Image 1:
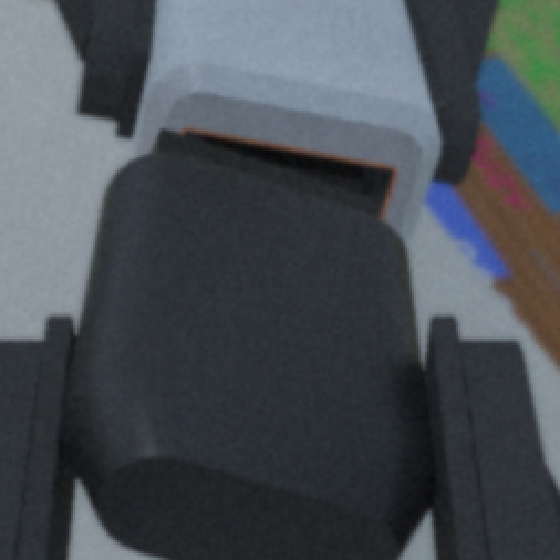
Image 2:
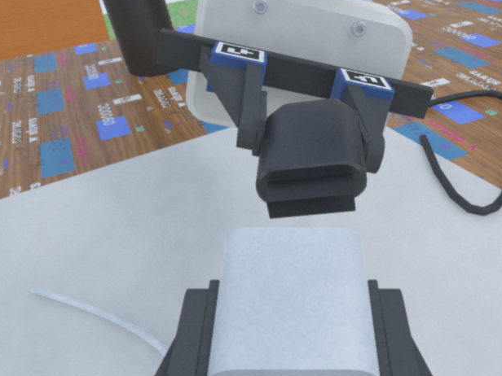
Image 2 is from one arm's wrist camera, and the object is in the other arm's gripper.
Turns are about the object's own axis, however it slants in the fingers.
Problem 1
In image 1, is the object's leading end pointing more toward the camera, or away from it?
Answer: Away
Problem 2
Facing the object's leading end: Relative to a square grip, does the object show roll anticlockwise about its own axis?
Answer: Yes
